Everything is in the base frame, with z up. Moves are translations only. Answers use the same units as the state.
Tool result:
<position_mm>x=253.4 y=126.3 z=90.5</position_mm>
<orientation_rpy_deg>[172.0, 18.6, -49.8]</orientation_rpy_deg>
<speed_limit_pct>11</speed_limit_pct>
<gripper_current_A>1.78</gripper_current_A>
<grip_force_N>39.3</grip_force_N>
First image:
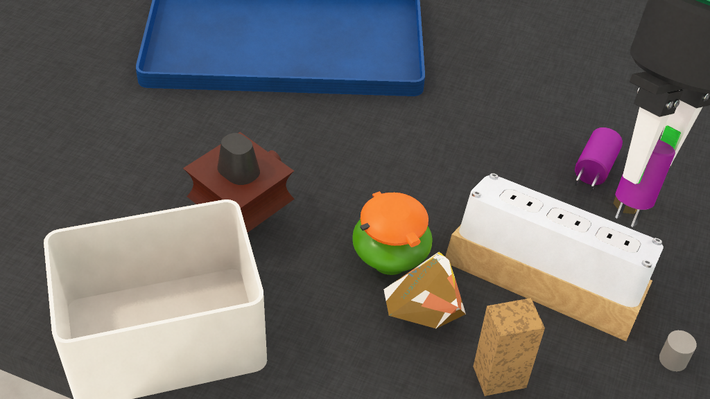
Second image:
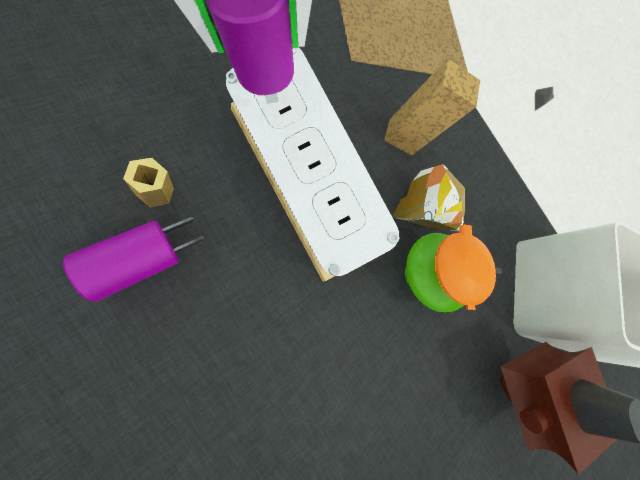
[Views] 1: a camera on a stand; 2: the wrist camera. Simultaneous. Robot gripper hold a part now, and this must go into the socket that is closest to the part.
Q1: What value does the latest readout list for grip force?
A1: 39.3 N
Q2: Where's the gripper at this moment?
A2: x=253.4 y=126.3 z=90.5
